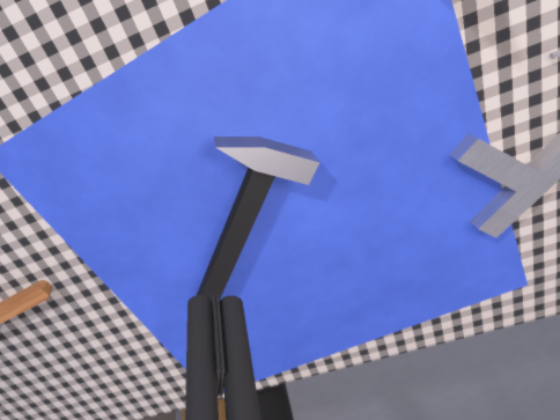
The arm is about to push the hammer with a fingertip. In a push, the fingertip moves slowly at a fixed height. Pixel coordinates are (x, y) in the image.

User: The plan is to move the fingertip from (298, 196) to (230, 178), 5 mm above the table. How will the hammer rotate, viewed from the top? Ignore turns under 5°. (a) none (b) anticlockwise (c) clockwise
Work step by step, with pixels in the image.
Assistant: In the image, it goes mostly left.
The center of mass is at (266, 169).
The push's line passes below the center of mass.
Pushing left, below the center of mass, turns it clockwise.
Answer: c
